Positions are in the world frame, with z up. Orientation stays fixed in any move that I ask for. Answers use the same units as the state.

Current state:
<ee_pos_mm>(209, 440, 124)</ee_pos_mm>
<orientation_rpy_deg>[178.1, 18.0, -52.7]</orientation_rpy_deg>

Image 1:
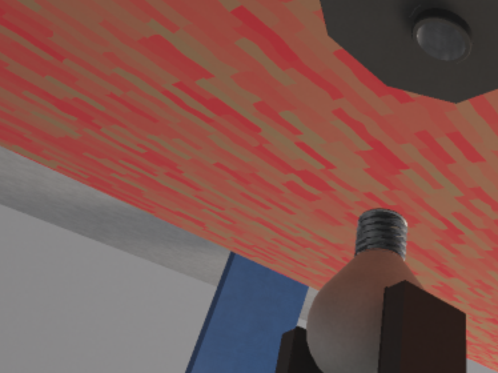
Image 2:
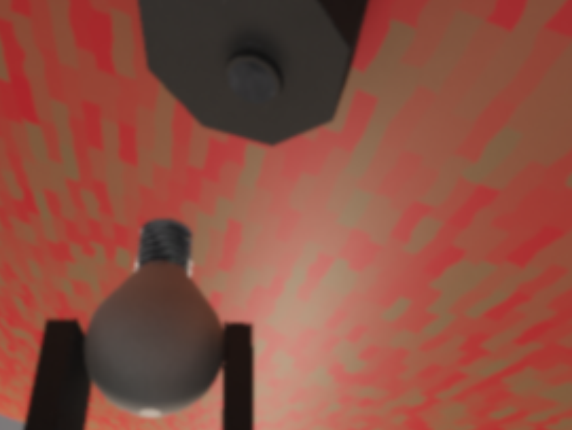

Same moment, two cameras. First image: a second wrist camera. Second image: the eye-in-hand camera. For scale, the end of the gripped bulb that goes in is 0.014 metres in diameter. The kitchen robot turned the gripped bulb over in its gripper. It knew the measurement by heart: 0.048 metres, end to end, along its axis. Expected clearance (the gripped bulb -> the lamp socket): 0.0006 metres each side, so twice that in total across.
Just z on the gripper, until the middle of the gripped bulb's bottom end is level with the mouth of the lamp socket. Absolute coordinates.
(209, 440, 63)

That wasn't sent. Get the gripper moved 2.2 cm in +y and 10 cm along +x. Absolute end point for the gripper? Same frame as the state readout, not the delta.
(309, 462, 124)
